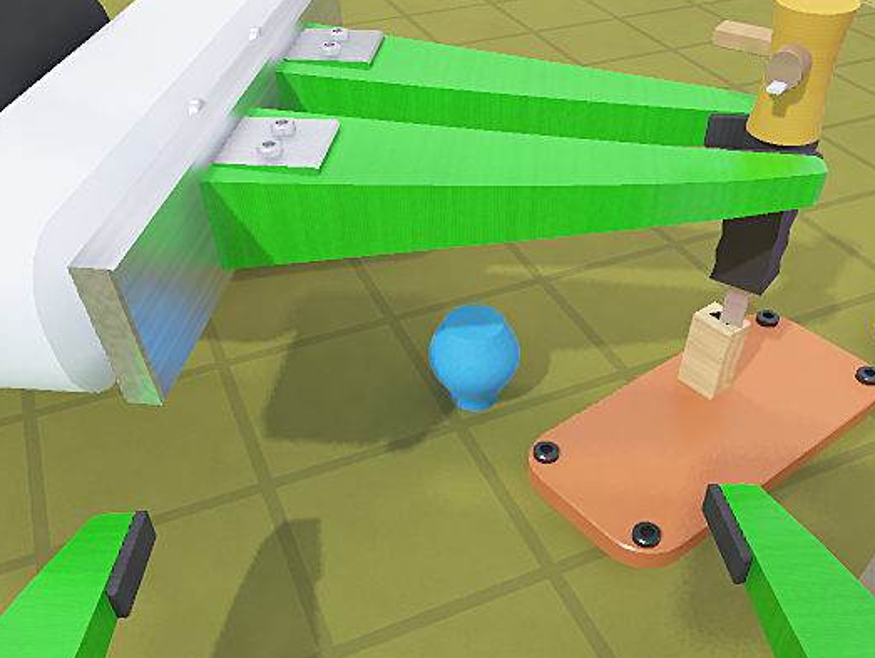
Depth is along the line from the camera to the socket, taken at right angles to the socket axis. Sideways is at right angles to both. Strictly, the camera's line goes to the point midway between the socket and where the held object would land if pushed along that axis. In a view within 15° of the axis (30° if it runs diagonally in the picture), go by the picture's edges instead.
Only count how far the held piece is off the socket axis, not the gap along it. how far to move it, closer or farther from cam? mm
farther, 1 mm
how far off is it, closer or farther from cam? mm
closer, 1 mm
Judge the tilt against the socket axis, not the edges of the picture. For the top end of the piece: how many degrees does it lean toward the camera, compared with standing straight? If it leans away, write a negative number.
+2°
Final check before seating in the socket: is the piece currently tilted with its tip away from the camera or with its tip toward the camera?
It is tilted with its tip 2° away from the camera.
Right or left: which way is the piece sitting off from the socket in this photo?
right
